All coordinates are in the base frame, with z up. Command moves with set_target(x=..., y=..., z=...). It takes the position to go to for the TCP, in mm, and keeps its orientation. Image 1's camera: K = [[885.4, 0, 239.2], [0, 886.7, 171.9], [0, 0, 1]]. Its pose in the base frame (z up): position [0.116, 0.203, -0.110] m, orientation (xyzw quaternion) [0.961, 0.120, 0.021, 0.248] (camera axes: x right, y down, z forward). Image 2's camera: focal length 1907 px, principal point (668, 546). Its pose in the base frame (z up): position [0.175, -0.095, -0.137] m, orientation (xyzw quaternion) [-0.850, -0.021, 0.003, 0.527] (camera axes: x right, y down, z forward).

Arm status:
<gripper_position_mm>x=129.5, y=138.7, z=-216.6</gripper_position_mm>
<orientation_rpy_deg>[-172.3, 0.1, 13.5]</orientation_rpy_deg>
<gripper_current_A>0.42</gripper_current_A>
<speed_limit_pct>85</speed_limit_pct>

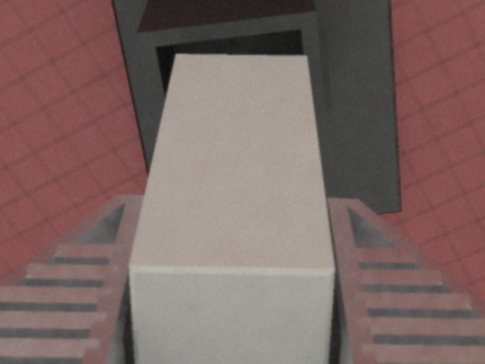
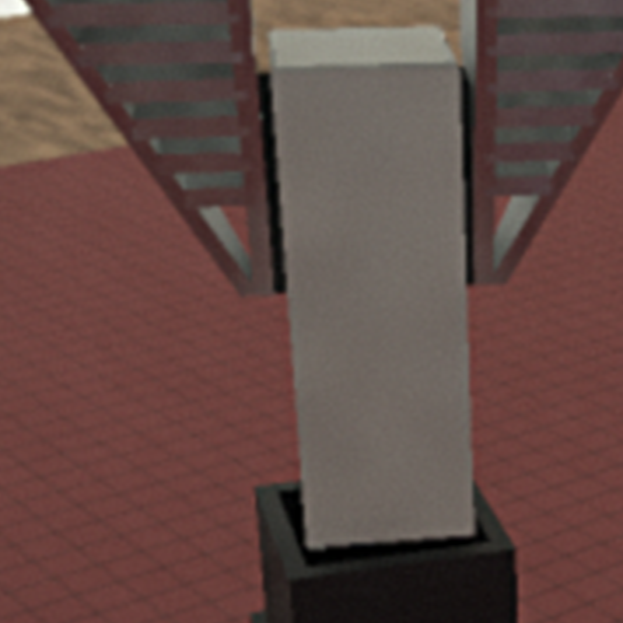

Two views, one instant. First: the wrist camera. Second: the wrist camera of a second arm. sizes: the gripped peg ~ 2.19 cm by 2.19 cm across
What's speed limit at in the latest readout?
85%
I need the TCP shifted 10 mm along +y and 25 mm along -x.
set_target(x=104.5, y=148.7, z=-216.6)
